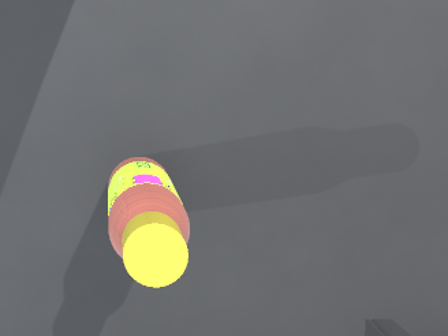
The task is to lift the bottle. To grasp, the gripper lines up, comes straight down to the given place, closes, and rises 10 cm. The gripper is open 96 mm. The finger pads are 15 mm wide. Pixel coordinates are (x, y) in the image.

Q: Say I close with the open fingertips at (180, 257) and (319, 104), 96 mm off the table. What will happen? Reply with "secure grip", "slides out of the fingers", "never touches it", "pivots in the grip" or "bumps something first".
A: bumps something first
